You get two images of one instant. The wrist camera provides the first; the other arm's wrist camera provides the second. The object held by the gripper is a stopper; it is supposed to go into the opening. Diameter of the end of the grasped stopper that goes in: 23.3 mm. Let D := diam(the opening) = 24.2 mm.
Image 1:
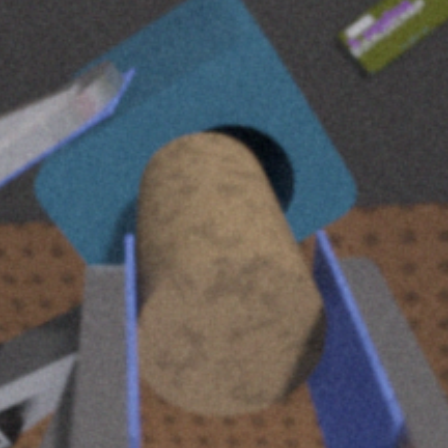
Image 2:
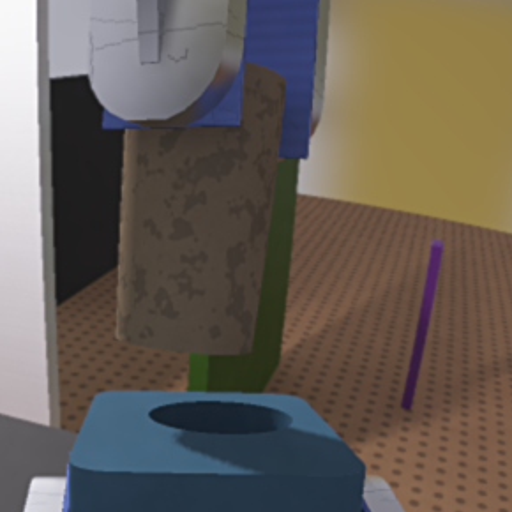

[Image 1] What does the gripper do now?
Swing the stopper's rear end 4° towards the camera, pivoting on its leading end. Shift the stopper 5 mm right and 5 mm away from the camera. Then push it straight in.
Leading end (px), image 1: (201, 192)
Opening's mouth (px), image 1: (230, 186)
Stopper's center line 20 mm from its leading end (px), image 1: (214, 251)
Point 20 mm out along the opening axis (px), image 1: (241, 231)
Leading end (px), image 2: (183, 342)
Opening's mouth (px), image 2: (221, 415)
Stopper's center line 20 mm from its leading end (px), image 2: (195, 216)
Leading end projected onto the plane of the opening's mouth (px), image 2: (181, 419)
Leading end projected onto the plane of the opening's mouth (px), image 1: (198, 166)
